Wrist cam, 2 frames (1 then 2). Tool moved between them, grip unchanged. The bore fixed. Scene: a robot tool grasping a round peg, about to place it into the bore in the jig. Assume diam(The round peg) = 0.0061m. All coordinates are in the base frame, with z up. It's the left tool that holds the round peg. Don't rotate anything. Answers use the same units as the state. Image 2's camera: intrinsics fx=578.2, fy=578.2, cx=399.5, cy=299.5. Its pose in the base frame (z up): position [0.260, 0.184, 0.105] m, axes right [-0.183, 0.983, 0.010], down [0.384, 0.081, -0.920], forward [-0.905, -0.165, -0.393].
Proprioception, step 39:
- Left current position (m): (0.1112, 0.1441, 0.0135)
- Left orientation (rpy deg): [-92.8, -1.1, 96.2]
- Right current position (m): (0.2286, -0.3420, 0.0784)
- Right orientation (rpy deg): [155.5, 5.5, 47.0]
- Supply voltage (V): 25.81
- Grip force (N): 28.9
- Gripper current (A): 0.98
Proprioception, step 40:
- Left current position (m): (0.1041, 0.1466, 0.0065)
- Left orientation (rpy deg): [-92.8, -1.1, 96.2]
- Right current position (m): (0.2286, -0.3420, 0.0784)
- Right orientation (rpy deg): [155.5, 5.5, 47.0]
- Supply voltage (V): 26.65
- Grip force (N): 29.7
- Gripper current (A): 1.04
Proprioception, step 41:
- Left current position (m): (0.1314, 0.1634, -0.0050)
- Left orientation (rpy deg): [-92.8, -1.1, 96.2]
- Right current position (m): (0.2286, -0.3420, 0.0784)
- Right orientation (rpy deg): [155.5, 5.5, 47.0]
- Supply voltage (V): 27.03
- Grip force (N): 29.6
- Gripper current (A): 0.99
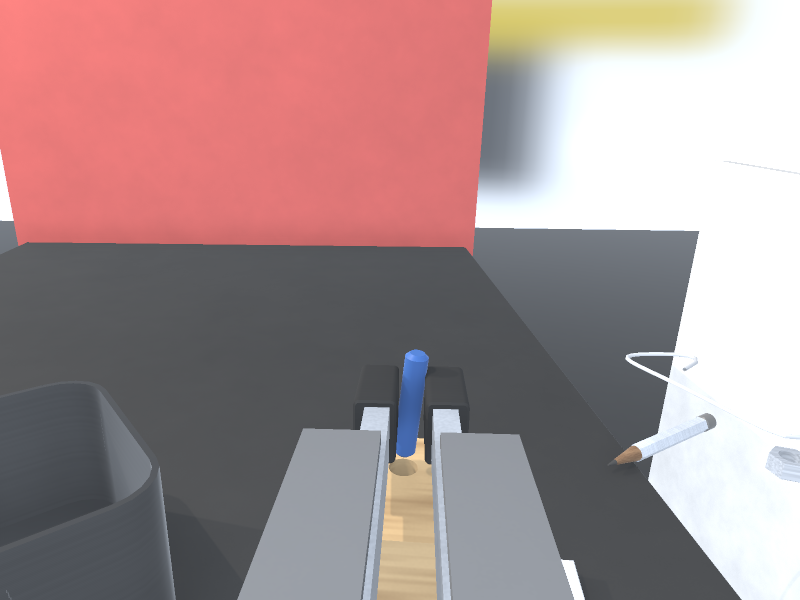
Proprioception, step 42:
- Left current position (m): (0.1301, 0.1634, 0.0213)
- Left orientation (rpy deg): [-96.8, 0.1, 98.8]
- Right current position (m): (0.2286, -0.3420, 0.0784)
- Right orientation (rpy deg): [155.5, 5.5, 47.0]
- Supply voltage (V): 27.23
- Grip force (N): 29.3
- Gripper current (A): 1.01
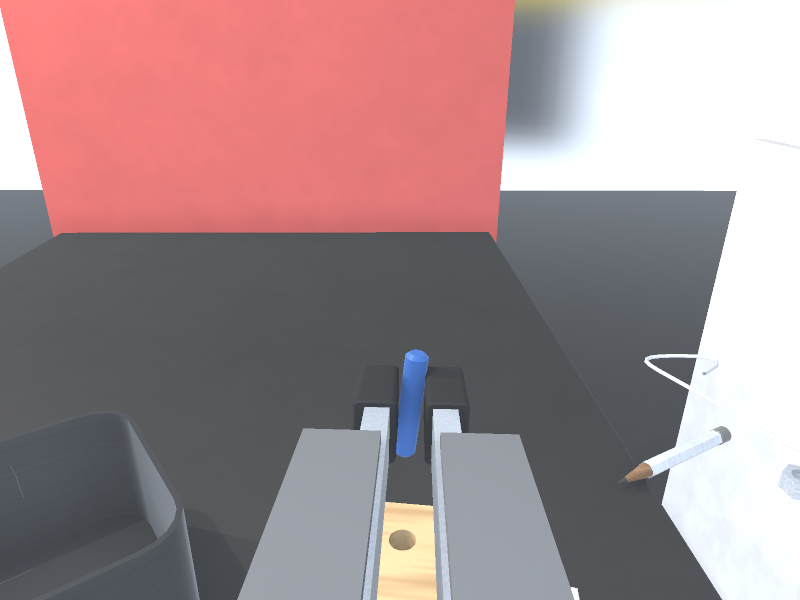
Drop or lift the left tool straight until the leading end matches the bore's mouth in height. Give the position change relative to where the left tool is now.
(0.0000, 0.0000, -0.0305)
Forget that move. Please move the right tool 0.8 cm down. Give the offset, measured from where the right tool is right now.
(0.0000, 0.0000, -0.0080)
